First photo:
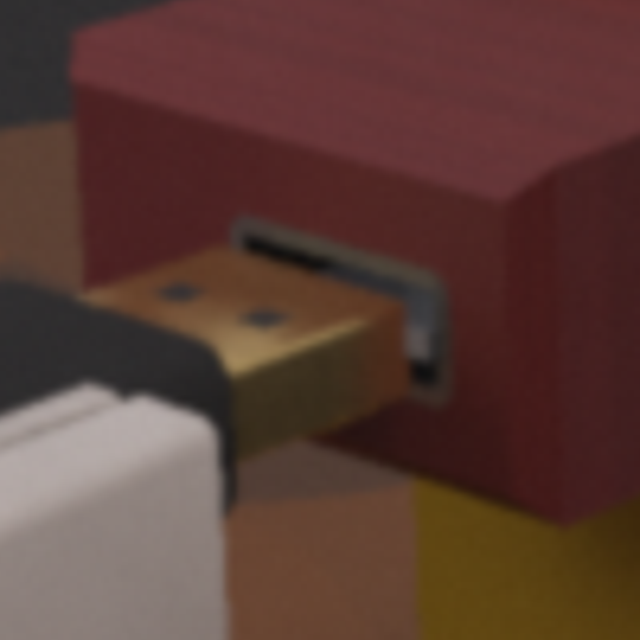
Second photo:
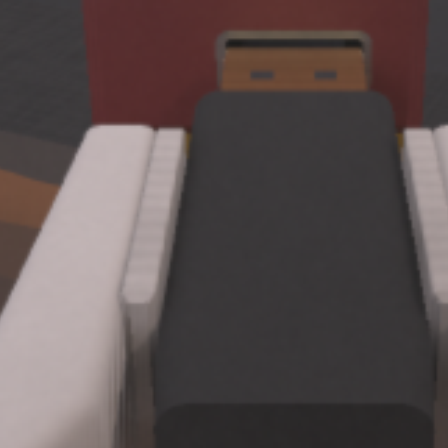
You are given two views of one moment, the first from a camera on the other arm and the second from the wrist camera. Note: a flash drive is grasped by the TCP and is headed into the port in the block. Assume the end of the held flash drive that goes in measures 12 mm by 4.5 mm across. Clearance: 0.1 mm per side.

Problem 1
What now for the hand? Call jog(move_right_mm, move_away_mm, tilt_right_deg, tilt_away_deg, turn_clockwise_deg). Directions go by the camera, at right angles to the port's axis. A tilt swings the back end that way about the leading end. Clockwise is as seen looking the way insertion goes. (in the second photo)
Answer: jog(0.0, 0.0, 0, 0, 0)
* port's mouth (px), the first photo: [339, 309]
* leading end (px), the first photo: [315, 318]
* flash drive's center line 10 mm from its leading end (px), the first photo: [152, 381]
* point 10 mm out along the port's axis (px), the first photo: [177, 371]
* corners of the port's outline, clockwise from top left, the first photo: [241, 230], [436, 289], [439, 390], [246, 329]
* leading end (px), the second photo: [293, 70]
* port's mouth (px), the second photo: [293, 63]
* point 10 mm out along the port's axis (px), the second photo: [293, 114]
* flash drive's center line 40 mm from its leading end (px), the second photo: [294, 357]
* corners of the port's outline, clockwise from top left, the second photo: [224, 39], [363, 39], [361, 87], [226, 87]
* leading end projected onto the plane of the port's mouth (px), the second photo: [293, 63]
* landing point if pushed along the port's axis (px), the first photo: [339, 309]

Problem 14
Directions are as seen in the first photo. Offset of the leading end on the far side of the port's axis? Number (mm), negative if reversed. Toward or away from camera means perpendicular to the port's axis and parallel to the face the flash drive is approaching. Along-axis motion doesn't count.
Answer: 0
